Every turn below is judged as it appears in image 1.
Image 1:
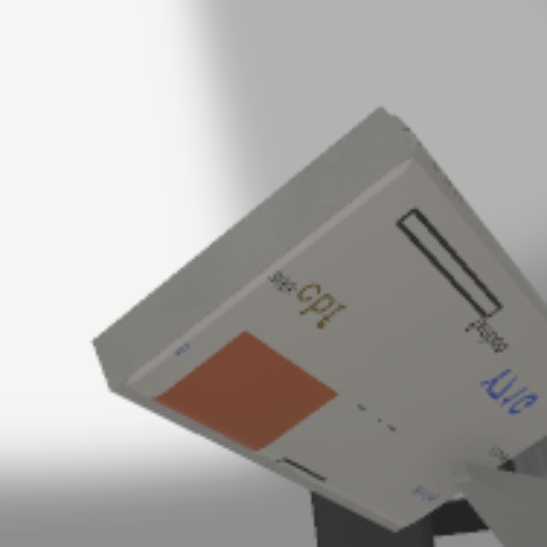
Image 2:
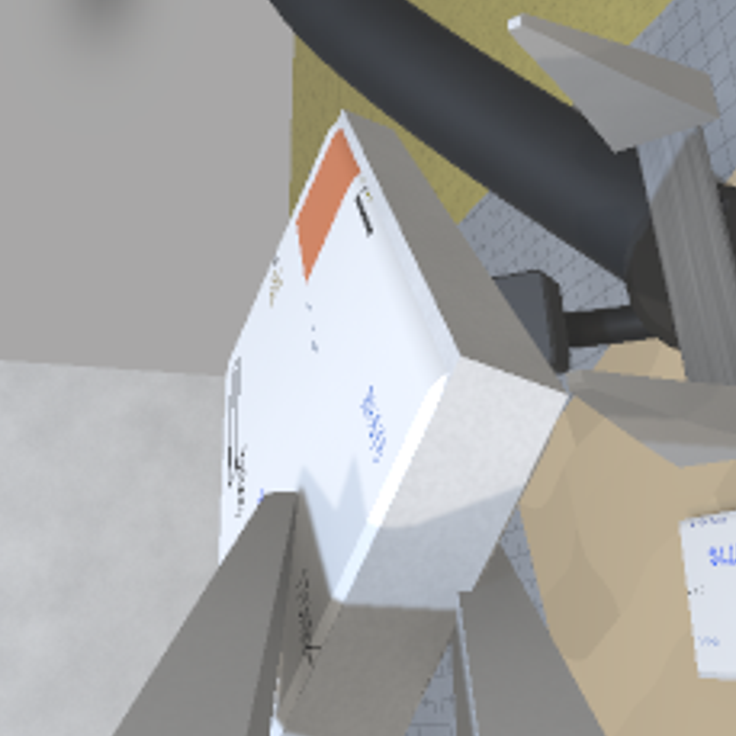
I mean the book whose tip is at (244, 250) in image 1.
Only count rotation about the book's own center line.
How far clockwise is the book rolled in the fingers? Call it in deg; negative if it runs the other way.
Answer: -22

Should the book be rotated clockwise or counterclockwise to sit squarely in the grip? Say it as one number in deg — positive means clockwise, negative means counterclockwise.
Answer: 22
